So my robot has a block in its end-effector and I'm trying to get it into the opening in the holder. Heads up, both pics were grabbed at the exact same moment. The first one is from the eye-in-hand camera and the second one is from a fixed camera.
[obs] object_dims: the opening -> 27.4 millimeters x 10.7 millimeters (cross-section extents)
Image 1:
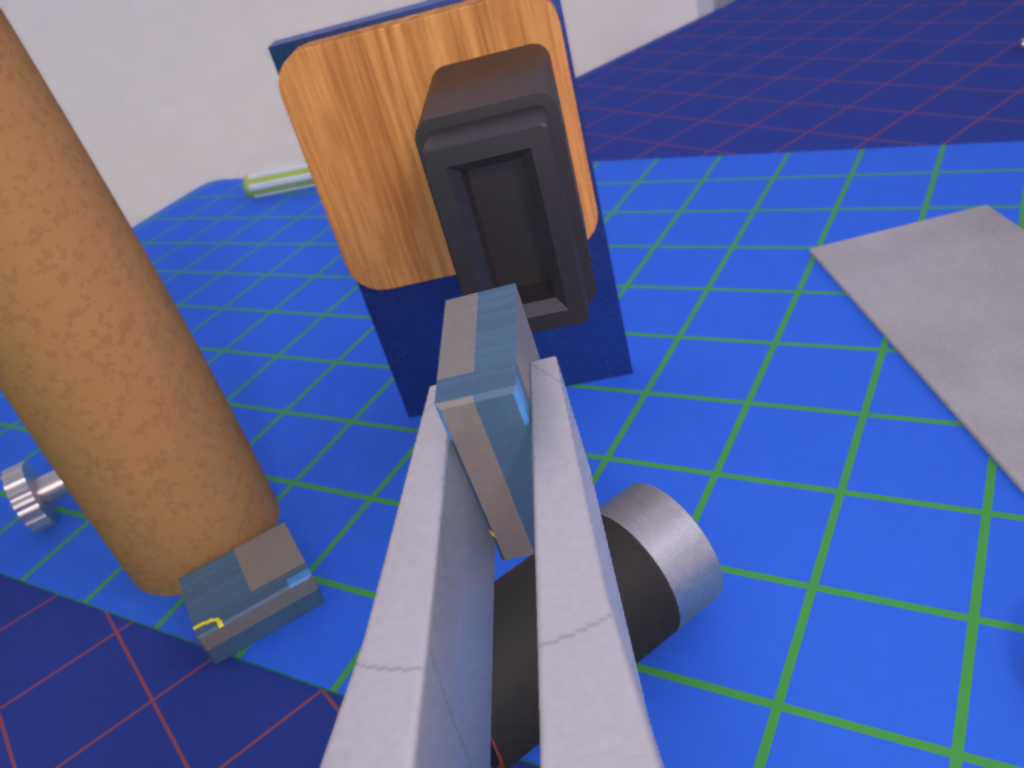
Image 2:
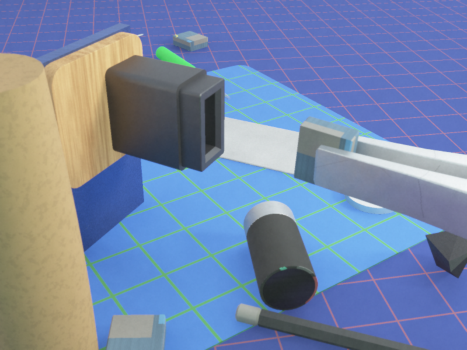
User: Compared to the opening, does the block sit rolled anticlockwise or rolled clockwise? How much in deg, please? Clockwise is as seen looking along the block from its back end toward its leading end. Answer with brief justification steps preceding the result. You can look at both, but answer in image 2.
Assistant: Across its leading end, its midline runs from [297, 171] to [303, 121]
Matched to the opening, that would run from [296, 171] to [304, 120]
So it's rolled about 2° anticlockwise
Final answer: 2° anticlockwise
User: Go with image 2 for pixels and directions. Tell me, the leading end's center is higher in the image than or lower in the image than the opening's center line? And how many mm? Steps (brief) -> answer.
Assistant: Leading end at [300, 147], opening at [213, 125]
Gap along the axis ≈ 42.1 mm
Pushed straight in, it lands at [213, 124]
Its miss has a component of 1.0 px toward the top of the picture
Scale that way ≈ 2.23 px/mm
Offset = 1.0 / 2.23 = 0.4 mm
Final answer: 0.4 mm higher
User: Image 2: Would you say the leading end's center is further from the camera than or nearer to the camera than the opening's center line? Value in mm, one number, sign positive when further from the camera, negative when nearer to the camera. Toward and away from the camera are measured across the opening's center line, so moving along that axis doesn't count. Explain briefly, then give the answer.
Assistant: Image 2: leading end at [300, 147], opening at [213, 125]
Image 1: leading end at [508, 368], opening at [510, 242]
Let g be the gap along the axis, d the offset away from image 2's camera, and s the offset downward in image 2
s ≈ -0.4 mm
In image 2 it looks 37.7 mm out along the axis: 0.9 g + 0.44 d = 37.7
In image 1 it looks -0.1 mm across the axis (right is positive): 0.96 d - 0.28 s = -0.1
Solving: g = 42.0 mm, d = -0.2 mm
Final answer: -0.2
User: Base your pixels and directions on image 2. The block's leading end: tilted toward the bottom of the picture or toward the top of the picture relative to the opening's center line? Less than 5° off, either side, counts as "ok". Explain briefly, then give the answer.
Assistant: Leading end at [300, 147]
10 mm back along its center line: [322, 154]
If it were straight, that would be at [323, 152]
The difference has a component of 1.3 px toward the bottom of the picture
At about 2.42 px/mm, that's 1.3 / 2.42 = 0.5 mm
Its back end leans asin(0.5 / 10) = 3° that way, so its leading end points toward the top of the picture
Final answer: ok
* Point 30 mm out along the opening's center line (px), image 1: [509, 327]
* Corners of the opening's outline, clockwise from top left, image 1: [460, 176], [521, 161], [555, 302], [499, 314]
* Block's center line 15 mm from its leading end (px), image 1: [508, 441]
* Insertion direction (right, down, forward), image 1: [0.00, -0.56, 0.83]
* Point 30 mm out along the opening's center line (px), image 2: [274, 141]
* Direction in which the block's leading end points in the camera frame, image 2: [-0.88, -0.31, 0.37]
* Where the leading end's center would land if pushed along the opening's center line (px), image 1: [509, 239]
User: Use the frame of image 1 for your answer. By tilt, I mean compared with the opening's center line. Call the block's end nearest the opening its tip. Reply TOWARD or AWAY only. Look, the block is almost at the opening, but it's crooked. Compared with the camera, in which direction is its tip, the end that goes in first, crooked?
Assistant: TOWARD
